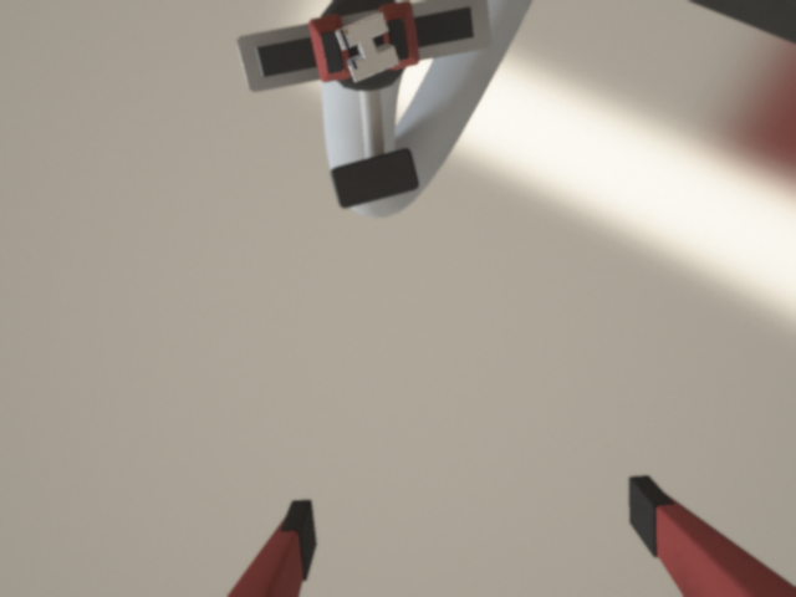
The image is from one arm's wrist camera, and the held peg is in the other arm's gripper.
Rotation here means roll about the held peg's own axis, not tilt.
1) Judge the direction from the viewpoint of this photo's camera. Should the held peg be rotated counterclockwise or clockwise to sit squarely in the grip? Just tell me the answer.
Clockwise
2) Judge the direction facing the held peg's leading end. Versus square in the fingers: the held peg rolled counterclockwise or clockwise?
Counterclockwise
